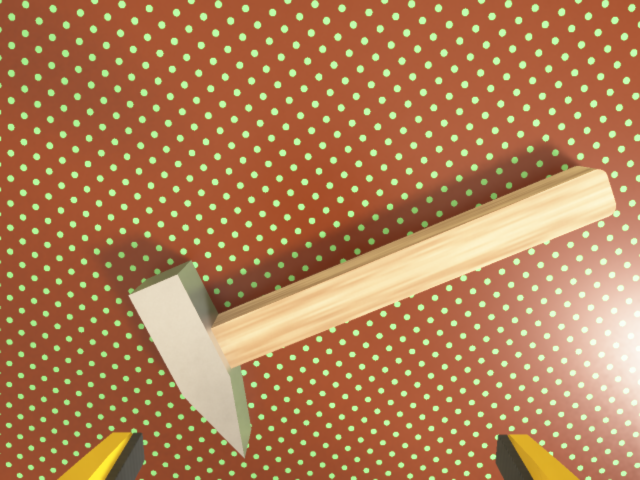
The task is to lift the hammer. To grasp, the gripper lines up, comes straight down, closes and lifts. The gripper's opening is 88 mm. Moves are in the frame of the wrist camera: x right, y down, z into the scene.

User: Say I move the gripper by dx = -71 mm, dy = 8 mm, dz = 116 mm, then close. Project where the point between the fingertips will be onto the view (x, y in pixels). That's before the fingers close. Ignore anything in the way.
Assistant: (171, 365)

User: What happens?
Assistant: It's held firmly, and lifts cleanly.

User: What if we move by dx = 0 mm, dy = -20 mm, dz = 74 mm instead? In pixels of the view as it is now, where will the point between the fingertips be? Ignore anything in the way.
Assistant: (320, 319)

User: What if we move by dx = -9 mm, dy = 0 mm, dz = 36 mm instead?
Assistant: (290, 402)
